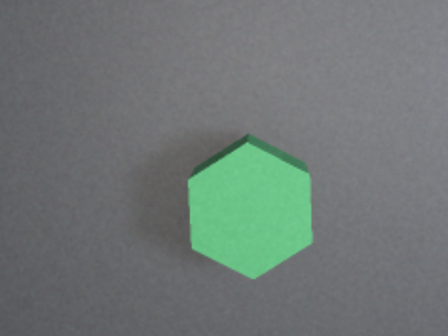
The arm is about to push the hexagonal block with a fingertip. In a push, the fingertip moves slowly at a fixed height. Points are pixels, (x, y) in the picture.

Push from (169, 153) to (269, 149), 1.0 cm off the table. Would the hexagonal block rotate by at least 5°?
Yes
